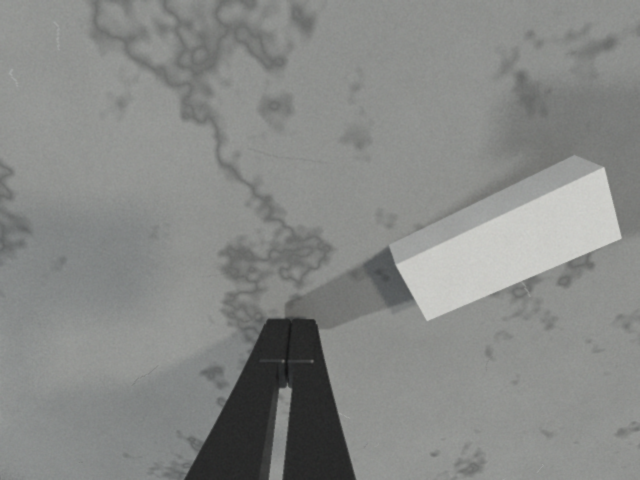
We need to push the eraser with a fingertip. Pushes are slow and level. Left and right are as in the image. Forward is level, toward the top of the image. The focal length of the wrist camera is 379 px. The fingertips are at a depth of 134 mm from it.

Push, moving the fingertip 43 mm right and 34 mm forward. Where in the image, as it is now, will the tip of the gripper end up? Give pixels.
(424, 246)

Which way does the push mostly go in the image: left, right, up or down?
right

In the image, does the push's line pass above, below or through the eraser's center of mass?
Above it

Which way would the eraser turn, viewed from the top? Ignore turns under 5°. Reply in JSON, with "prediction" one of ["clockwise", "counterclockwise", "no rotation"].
{"prediction": "clockwise"}
